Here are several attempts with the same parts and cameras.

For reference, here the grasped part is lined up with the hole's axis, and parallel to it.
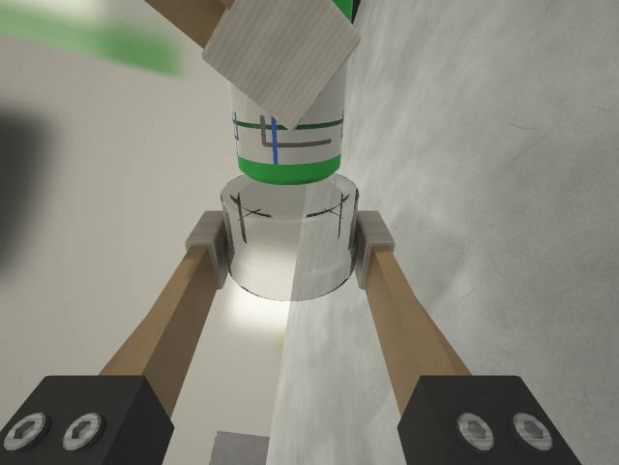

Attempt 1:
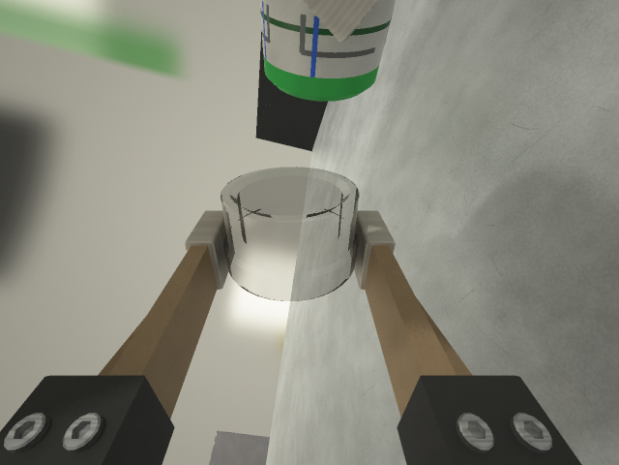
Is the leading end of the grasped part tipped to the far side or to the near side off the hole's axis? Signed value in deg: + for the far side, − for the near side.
21
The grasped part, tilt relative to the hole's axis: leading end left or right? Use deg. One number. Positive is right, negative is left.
-3
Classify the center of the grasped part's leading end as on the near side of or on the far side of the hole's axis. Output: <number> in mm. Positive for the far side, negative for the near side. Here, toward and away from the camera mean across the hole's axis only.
6.3
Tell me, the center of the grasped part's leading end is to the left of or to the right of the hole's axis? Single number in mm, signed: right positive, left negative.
8.5
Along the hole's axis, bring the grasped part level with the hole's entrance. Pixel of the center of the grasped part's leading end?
(316,180)
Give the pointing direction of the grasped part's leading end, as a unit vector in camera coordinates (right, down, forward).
[-0.04, 0.63, 0.78]
